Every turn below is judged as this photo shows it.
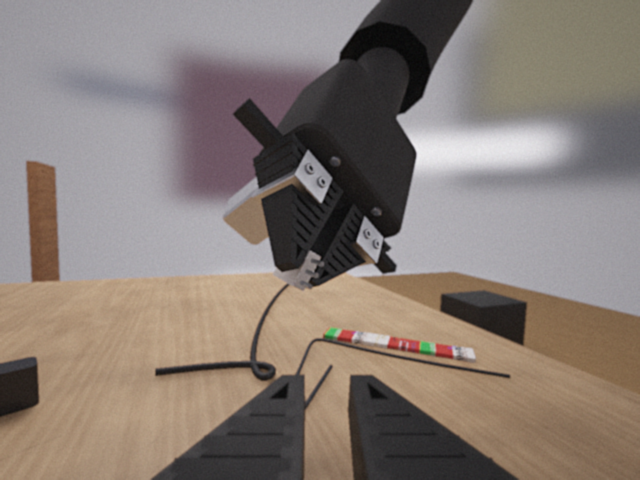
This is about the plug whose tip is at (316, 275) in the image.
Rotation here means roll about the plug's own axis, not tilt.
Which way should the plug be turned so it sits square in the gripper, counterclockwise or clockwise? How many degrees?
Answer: 12° clockwise
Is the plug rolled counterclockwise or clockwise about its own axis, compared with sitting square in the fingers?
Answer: counterclockwise
